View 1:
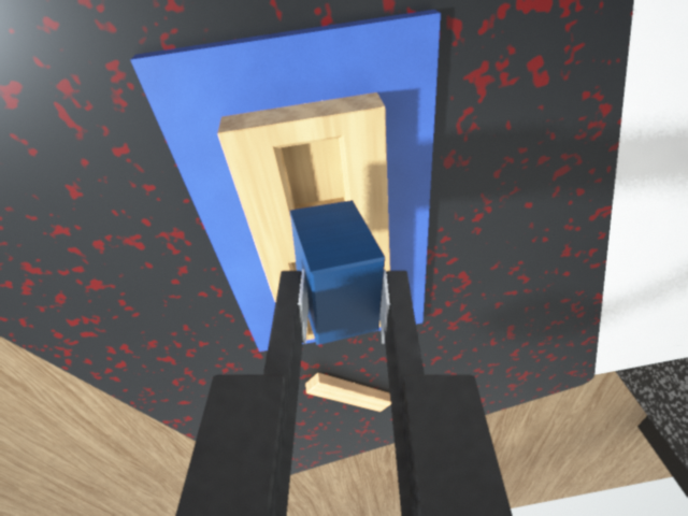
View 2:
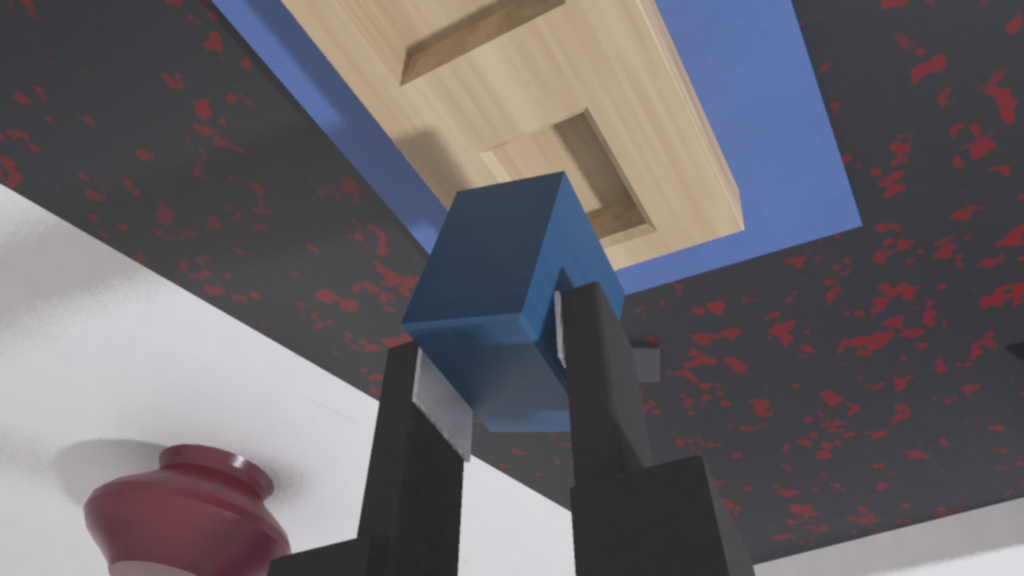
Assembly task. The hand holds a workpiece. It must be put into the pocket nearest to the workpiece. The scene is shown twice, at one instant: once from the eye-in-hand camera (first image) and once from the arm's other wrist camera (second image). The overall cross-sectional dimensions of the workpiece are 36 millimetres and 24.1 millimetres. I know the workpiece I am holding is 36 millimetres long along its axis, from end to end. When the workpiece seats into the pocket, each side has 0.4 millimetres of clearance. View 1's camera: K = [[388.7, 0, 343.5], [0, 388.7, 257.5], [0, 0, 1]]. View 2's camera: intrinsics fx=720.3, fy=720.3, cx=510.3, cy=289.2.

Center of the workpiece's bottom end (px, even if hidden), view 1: (323, 241)
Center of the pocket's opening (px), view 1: (315, 184)
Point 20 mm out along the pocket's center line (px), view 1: (319, 210)
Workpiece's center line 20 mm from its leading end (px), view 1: (336, 274)
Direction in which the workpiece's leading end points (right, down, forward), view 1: [-0.28, -0.63, 0.73]
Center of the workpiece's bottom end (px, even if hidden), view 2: (545, 241)
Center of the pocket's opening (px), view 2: (570, 193)
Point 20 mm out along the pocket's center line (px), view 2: (565, 248)
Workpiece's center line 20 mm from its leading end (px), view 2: (523, 314)
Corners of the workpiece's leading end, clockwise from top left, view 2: (463, 190), (563, 171), (621, 288), (530, 297)
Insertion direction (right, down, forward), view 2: [0.12, -0.72, 0.68]
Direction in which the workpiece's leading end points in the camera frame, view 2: [0.24, -0.76, 0.60]
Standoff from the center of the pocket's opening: 27.8 mm
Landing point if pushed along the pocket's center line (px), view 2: (555, 162)
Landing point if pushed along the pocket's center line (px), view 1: (317, 202)
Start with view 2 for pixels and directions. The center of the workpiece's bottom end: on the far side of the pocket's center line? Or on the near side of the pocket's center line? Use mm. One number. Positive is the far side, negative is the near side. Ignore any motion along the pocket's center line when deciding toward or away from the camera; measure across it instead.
-8.7
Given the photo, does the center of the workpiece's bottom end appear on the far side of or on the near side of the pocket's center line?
Near side
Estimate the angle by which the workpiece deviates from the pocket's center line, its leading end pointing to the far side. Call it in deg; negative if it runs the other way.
-5
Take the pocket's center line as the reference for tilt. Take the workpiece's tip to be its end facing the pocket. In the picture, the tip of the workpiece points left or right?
right
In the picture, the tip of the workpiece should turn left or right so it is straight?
left
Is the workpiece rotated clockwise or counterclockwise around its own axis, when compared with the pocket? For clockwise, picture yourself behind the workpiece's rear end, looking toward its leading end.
Clockwise
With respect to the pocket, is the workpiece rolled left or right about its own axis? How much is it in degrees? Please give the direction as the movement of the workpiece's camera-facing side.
6° right
